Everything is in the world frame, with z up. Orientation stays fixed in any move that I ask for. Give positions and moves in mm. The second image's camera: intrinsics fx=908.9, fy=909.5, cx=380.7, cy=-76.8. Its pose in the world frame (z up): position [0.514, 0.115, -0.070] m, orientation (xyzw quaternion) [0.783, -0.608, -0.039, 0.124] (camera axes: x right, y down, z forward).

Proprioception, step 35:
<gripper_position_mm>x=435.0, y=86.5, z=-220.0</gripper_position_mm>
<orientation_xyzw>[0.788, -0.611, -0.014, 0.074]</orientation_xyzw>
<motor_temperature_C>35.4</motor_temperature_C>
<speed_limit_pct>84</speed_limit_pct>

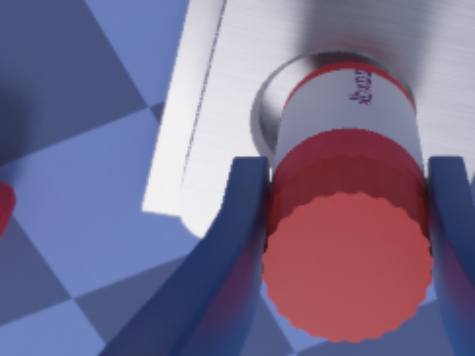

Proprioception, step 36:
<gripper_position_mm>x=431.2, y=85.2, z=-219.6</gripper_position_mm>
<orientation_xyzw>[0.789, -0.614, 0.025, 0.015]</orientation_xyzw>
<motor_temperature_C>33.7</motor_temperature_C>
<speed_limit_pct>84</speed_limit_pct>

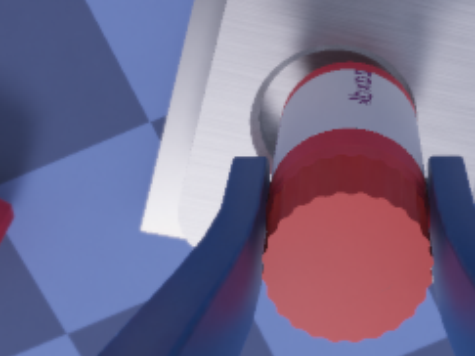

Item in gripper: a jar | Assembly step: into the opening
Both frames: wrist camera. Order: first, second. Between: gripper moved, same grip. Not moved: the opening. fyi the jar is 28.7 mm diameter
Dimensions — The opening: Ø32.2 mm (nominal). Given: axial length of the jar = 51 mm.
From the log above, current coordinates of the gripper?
x=431.2, y=85.2, z=-219.6
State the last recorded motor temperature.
33.7 C
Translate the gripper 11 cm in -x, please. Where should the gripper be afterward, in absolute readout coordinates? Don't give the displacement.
x=321.2, y=85.2, z=-219.6
